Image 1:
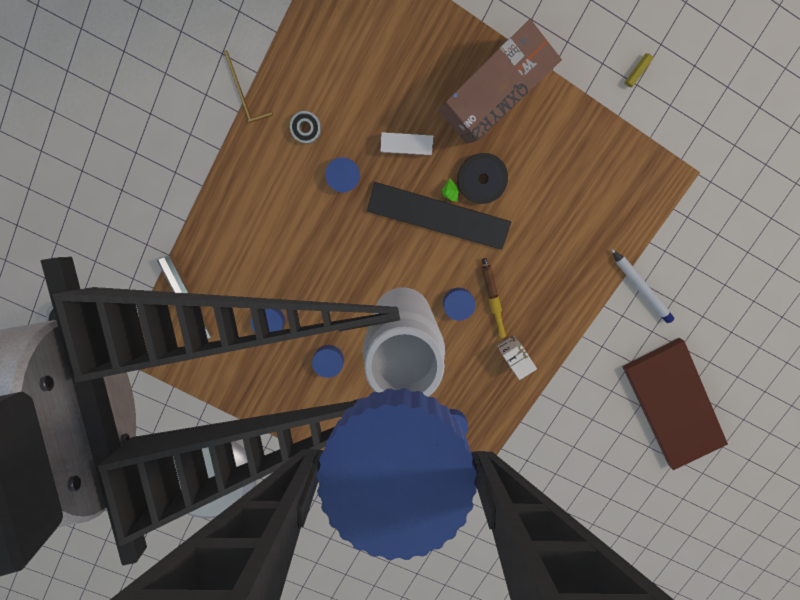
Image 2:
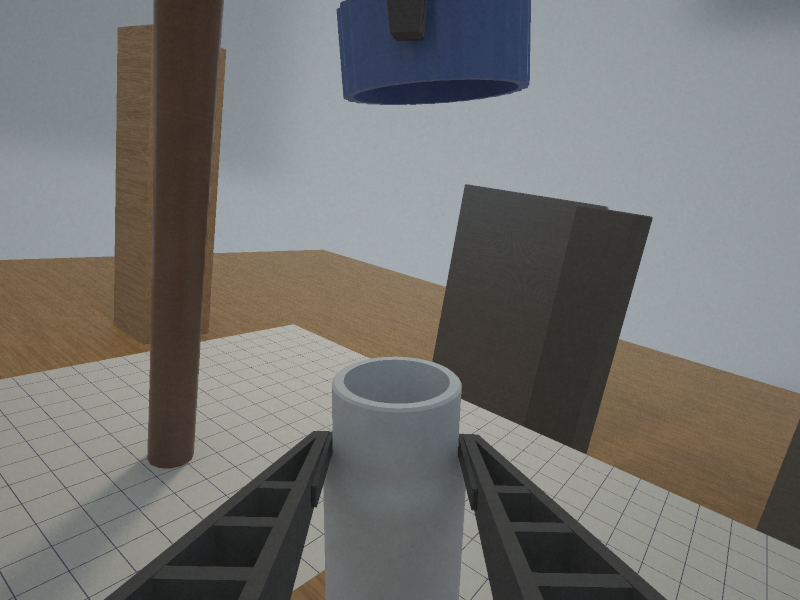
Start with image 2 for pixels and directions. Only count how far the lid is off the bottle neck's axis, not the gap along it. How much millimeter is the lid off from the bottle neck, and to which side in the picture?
6 mm to the right
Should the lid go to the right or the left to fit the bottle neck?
It should go to the left.
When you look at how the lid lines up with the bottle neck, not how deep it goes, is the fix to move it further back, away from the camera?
Yes
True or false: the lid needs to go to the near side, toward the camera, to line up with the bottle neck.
False
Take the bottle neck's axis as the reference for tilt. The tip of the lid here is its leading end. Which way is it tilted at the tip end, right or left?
right
